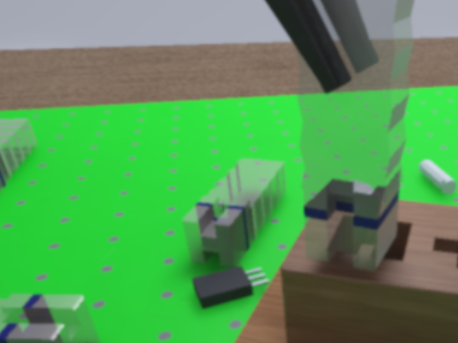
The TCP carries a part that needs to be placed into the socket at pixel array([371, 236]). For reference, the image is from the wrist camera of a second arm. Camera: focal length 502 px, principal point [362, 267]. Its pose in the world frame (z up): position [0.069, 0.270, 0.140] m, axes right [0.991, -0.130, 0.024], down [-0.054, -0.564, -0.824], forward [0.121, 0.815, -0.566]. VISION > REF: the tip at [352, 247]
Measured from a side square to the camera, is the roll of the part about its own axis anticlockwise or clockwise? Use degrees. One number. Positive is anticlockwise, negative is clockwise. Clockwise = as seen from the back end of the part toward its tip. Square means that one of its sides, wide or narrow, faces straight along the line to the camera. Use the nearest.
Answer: -20
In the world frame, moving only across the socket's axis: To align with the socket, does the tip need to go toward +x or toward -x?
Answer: +x
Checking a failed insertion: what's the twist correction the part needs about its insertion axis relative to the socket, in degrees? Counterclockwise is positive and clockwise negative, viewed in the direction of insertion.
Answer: 8°
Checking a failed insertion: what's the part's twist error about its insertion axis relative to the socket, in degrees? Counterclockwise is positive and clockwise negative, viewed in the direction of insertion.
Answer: -8°
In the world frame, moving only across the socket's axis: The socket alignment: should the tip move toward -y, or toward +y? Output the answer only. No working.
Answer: +y
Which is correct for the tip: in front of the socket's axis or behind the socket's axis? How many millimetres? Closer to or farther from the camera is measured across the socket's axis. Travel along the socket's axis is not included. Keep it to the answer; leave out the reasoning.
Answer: In front, 16 mm
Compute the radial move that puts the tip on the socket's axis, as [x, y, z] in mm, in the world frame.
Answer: [8.6, 14.8, 0.0]
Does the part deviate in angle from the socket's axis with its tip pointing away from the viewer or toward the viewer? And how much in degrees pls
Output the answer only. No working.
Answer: Toward, 2°
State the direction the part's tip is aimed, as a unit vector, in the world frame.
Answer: [0.00, -0.04, -1.00]
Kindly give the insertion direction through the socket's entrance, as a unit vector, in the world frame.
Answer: [0.00, 0.00, -1.00]
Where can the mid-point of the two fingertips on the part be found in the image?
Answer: [354, 76]
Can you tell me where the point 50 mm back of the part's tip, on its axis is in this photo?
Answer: [354, 95]
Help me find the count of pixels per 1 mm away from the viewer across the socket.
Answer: 1.4
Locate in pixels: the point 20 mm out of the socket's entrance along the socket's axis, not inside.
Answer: [373, 186]
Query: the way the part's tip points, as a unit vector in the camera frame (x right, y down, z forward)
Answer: [-0.02, 0.84, 0.54]
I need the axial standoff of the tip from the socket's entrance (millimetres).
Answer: 5 mm
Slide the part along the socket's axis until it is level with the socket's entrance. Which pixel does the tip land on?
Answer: [352, 259]
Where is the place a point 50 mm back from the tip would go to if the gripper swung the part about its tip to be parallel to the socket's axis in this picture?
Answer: [355, 97]
